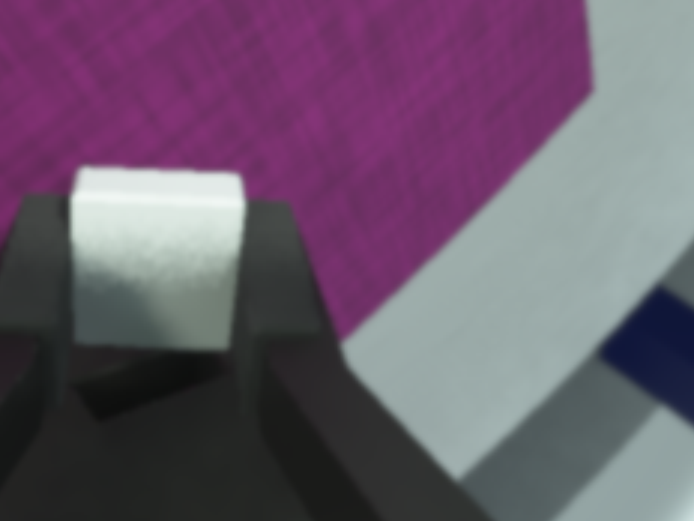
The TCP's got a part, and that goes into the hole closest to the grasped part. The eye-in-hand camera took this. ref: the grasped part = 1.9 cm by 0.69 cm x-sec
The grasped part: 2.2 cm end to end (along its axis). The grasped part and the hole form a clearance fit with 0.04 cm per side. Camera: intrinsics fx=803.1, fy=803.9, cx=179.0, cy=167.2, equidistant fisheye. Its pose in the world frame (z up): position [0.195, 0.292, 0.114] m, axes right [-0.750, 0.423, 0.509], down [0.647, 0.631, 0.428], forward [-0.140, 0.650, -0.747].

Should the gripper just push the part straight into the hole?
Not yet. Twist the part 30.0° counterclockwise, as seen from its tail end. Then push it straight in.
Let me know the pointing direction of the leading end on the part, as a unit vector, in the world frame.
[0.55, 0.84, 0.00]
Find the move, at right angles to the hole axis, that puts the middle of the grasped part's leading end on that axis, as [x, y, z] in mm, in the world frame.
[0.0, 0.0, 0.0]
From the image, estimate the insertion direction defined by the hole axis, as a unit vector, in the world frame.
[0.53, 0.85, 0.00]
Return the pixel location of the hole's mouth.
(151, 376)
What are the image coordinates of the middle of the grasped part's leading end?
(151, 332)
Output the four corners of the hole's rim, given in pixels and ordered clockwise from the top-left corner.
(71, 382), (198, 337), (228, 370), (97, 419)
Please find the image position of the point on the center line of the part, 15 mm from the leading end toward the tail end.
(156, 234)
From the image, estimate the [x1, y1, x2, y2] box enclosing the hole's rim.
[71, 337, 228, 419]
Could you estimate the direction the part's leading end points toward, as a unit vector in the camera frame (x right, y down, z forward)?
[-0.05, 0.88, 0.47]
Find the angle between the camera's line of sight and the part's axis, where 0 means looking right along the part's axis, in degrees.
50.3
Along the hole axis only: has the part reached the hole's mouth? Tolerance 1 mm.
no
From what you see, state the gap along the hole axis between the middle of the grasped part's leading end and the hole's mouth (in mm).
7.8
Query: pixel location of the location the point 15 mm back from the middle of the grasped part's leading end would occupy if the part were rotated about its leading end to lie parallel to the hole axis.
(154, 235)
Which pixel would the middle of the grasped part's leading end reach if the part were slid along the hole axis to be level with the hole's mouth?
(150, 376)
